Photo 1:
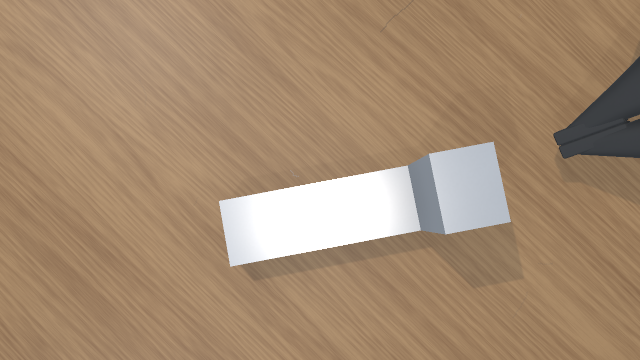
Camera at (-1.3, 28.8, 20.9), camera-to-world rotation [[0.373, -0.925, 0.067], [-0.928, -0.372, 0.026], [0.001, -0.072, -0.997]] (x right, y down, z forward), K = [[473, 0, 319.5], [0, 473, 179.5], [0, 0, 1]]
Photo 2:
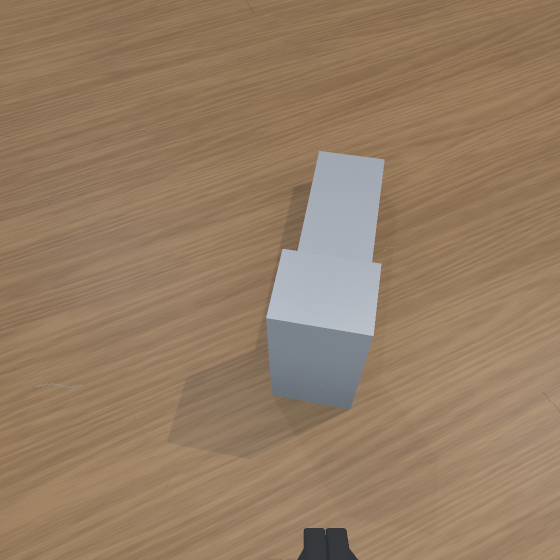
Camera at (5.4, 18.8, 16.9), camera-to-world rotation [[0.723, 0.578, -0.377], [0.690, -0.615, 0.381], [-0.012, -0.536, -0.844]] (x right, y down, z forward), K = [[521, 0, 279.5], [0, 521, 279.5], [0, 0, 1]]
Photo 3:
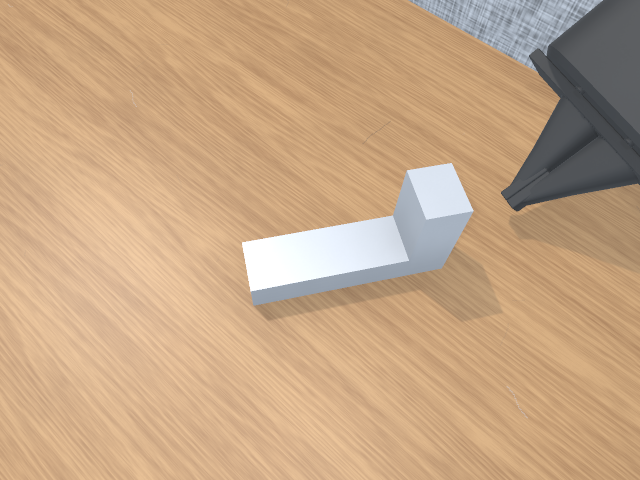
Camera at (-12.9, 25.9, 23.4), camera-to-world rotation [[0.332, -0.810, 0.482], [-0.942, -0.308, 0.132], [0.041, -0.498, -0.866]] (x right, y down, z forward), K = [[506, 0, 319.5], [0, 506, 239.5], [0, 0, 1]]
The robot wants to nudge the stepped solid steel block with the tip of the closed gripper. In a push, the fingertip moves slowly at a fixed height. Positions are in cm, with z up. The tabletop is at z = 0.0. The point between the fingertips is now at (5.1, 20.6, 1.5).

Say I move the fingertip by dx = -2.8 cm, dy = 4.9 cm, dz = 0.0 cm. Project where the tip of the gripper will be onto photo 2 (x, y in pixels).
(359, 352)

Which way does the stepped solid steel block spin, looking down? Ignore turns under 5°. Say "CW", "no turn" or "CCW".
CCW
